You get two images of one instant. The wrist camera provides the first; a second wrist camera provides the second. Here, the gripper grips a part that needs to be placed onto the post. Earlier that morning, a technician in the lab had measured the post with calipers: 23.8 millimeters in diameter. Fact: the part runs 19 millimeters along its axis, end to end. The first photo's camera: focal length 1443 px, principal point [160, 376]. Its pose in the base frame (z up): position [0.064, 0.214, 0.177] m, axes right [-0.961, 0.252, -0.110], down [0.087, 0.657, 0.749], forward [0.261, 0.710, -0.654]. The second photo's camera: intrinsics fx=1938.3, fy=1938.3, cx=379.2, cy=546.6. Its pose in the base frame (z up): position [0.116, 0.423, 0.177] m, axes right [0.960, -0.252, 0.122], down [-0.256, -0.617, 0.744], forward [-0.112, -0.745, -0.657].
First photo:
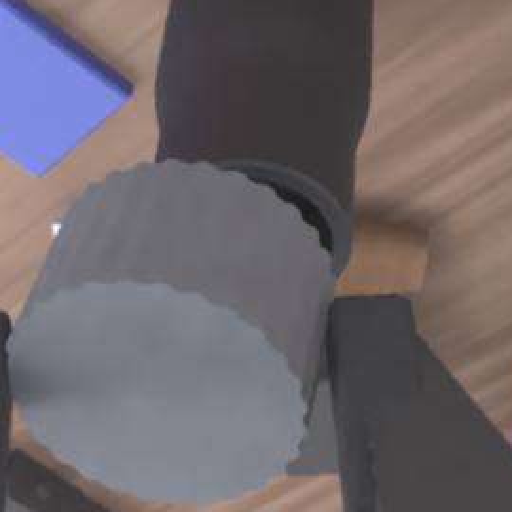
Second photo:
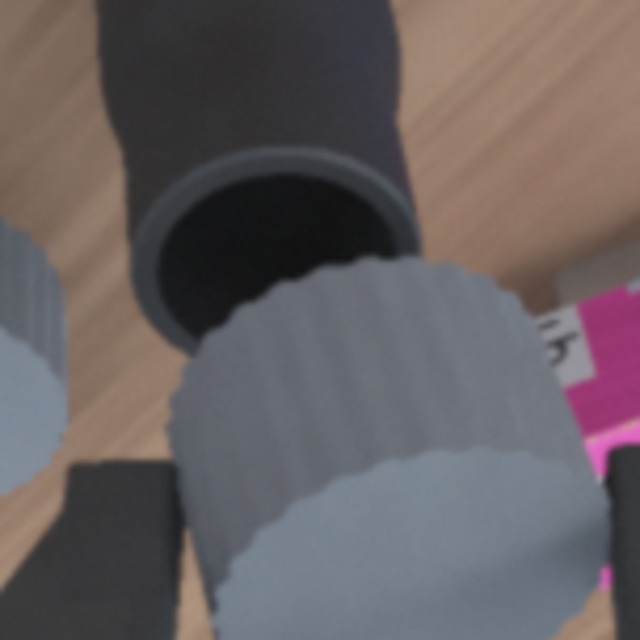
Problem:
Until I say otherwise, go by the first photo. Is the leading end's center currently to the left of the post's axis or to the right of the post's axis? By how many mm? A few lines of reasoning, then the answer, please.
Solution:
Leading end at [194, 277], post at [246, 243]
Gap along the axis ≈ 10.8 mm
Pushed straight on, it lands at [203, 209]
Its miss has a component of 47.3 px to the left
Scale that way ≈ 8.91 px/mm
Offset = 47.3 / 8.91 = 5.3 mm
So: left, 5.3 mm
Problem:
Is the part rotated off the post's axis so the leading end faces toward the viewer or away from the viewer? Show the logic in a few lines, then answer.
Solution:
If it were straight, the part would be seen about 45° from end-on
It's seen about 42° from end-on
Its tail end leans 45 - 42 = 3° toward the viewer, so its leading end points away from the viewer
So: away
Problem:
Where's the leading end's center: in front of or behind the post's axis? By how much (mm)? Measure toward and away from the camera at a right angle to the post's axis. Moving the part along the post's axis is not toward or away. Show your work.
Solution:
The first photo: leading end at [194, 277], post at [246, 243]
The second photo: leading end at [357, 400], post at [278, 271]
Let g be the gap along the axis, d the offset away from the first photo's camera, and s the offset to the right in the first photo
s ≈ -5.3 mm
In the first photo it looks 4.2 mm out along the axis: 0.69 g + 0.72 d + 0.02 s = 4.2
In the second photo it looks 10.8 mm out along the axis: 0.65 g - 0.76 d - 0.09 s = 10.8
Solving: g = 10.8 mm, d = -4.4 mm
So: in front, 4.4 mm
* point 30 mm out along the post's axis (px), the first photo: [225, 450]
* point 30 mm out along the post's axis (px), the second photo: [315, 549]
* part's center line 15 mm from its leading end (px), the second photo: [404, 548]
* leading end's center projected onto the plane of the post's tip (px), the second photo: [342, 309]
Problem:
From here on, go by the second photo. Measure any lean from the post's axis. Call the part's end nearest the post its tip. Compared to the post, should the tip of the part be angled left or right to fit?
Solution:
Right.
